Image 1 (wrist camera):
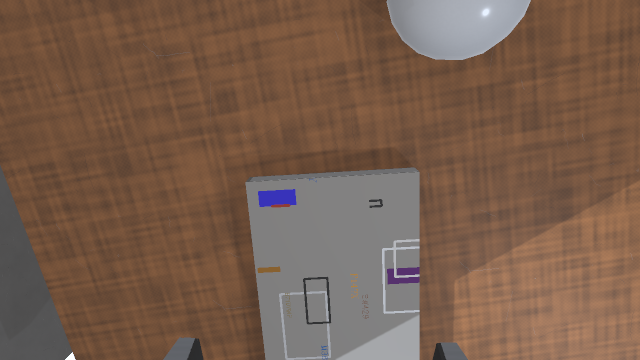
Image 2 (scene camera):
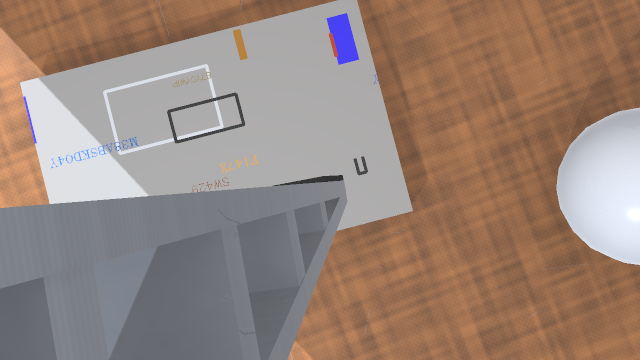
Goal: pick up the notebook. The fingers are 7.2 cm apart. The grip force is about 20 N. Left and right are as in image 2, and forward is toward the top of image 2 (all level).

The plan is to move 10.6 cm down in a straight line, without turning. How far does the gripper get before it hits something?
About 9.7 cm
